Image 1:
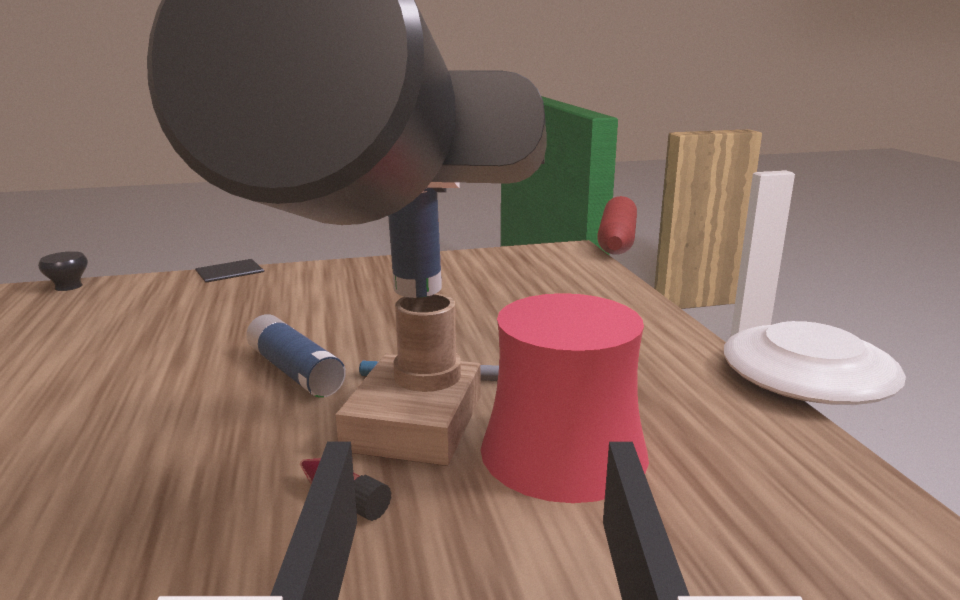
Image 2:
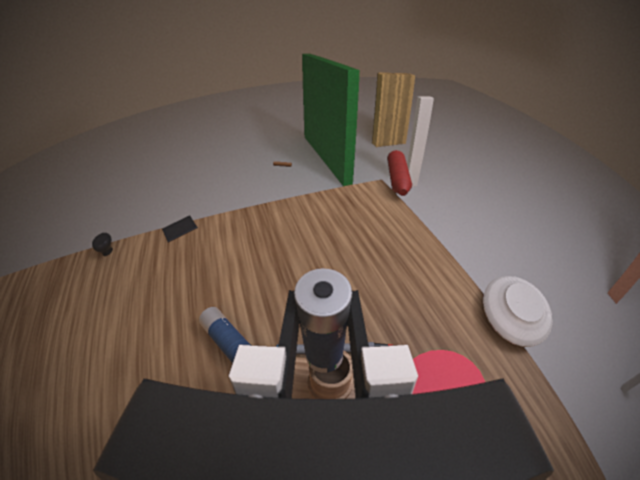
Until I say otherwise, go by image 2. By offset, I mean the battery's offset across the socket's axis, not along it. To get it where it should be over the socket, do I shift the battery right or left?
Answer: right
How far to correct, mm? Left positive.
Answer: -4.3 mm
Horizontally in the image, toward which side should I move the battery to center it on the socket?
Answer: The right.
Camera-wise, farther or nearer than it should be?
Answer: Farther
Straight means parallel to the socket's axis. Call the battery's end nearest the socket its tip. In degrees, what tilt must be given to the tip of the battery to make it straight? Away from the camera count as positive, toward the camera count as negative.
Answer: -3.3°
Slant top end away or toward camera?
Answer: away
